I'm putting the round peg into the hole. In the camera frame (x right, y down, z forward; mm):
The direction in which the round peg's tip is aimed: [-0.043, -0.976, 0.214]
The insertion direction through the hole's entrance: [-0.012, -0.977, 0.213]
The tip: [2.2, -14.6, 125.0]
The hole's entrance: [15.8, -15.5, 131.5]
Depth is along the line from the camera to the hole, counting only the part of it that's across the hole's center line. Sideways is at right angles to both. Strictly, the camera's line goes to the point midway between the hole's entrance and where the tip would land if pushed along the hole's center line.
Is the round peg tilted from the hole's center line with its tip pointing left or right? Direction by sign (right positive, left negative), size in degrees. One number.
-2
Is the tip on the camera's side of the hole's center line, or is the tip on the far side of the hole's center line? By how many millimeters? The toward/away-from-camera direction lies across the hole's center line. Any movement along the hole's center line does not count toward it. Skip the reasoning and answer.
7 mm to the camera's side
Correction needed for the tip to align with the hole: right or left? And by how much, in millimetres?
13 mm right
